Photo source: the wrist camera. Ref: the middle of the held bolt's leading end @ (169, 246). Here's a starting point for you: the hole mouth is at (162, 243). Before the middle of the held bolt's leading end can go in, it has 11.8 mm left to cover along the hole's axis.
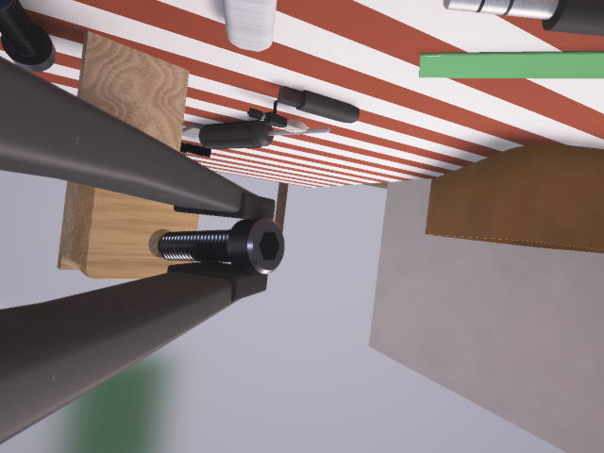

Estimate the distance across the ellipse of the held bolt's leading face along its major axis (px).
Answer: 28

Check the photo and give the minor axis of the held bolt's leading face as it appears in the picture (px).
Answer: 24

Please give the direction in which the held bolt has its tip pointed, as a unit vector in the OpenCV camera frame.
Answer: [-0.81, 0.03, 0.58]

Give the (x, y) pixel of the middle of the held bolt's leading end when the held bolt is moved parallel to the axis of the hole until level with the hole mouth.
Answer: (157, 242)

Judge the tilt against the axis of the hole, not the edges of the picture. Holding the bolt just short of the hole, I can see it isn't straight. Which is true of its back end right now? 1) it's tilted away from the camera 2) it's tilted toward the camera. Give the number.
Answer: 1

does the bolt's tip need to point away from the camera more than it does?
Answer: yes

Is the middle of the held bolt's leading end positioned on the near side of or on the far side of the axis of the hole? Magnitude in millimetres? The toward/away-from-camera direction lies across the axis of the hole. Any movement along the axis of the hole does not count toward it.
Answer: 2.5 mm to the near side

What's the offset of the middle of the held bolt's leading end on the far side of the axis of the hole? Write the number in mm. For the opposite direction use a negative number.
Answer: -2.5

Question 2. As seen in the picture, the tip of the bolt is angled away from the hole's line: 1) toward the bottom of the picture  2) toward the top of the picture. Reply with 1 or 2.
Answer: 1

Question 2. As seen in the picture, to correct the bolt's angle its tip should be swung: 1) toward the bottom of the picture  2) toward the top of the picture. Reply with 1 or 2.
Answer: 2
